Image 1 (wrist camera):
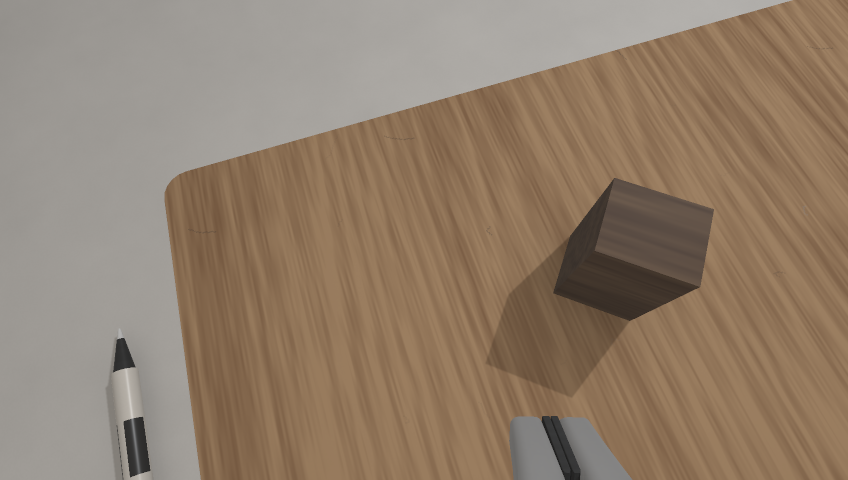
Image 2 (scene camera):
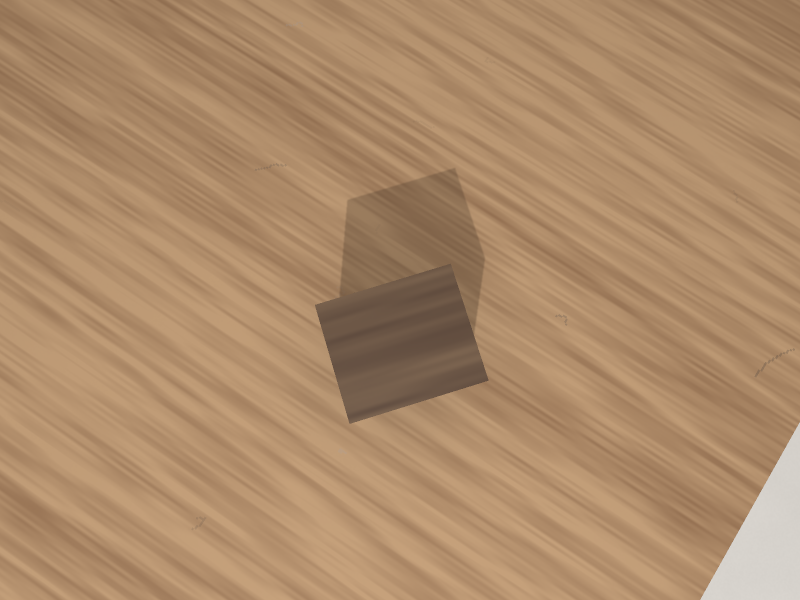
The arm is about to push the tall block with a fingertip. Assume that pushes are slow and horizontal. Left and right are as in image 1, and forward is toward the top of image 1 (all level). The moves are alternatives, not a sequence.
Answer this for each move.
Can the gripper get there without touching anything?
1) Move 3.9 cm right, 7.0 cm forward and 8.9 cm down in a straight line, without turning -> No.
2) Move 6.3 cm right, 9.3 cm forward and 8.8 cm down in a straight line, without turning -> No.
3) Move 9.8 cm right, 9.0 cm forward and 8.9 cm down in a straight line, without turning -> No.
